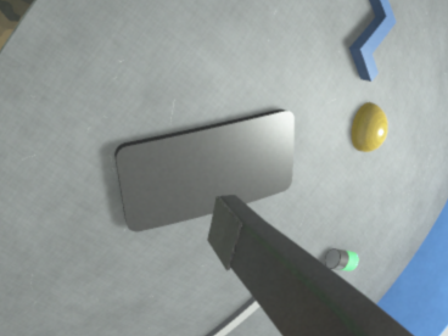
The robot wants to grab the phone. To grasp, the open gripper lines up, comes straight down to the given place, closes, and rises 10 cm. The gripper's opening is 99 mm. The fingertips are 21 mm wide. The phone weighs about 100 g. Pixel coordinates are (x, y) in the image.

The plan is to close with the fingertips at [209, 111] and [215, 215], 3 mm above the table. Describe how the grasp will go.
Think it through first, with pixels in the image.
Way in: clear.
The fingers overlap it by 7 mm from their tips.
Width at the pads: 78 mm
Once gripped, the pads press on it head-on.
Weight: about 100 g
Center of mass: [214, 170], 1 mm horizontally from the middle of where it's gripped
The pads can hold that.
Answer: It's held firmly, and lifts cleanly.
